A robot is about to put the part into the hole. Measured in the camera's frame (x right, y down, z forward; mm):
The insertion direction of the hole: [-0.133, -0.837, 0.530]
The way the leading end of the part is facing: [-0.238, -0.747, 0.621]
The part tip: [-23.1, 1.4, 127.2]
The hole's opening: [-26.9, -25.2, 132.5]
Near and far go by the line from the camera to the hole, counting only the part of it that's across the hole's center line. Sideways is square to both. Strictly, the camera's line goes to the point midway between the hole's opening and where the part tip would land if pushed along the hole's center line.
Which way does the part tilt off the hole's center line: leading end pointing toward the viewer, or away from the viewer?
Away
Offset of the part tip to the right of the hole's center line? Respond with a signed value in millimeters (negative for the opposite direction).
2
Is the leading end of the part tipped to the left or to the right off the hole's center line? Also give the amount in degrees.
Left, 5.1°
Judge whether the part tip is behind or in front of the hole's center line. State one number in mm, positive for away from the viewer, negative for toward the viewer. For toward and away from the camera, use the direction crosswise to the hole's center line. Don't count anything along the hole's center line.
10
